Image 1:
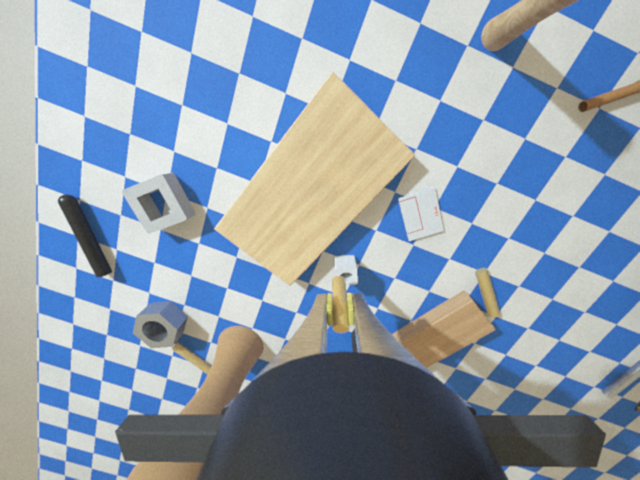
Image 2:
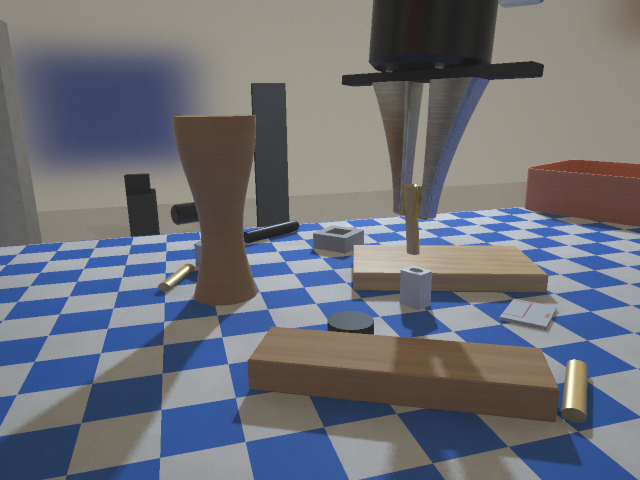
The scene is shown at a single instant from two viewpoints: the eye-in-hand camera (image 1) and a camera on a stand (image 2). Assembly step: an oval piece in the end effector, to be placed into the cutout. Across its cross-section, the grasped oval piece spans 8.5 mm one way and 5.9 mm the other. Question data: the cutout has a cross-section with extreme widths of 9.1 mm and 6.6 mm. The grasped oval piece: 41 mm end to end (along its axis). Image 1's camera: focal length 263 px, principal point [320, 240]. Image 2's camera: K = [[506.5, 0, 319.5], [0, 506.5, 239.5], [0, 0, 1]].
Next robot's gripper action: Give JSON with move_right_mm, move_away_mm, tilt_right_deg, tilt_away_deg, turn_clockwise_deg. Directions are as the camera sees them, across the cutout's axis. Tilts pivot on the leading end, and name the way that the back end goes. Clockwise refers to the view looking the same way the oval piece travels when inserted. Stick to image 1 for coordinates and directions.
{"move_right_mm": 5.0, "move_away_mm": 3.2, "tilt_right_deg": 0, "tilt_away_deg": -7, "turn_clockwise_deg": 0}
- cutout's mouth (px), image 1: [346, 276]
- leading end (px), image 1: [338, 279]
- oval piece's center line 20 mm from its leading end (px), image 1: [339, 300]
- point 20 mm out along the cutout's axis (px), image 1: [347, 292]
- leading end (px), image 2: [413, 252]
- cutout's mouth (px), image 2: [416, 270]
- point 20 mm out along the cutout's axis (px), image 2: [417, 237]
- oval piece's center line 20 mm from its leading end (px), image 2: [411, 220]
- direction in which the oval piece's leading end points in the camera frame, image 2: [0.10, 0.94, 0.34]
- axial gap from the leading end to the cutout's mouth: 9.1 mm
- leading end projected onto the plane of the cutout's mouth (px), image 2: [412, 267]
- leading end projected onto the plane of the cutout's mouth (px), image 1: [338, 273]

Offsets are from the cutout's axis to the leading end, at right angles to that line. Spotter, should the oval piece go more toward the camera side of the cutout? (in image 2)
Yes

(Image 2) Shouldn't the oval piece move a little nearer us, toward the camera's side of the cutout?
Yes

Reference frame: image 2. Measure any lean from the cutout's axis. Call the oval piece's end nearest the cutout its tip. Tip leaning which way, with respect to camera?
Away from the camera.
